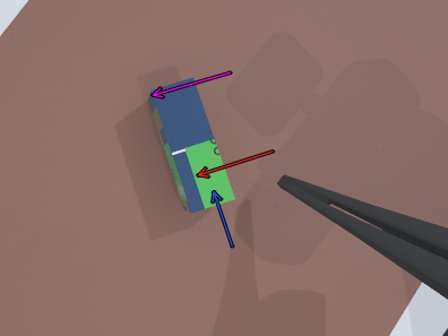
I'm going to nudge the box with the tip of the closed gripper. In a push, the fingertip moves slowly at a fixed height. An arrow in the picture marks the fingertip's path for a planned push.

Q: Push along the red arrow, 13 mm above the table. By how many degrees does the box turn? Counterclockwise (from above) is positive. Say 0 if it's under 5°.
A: -20
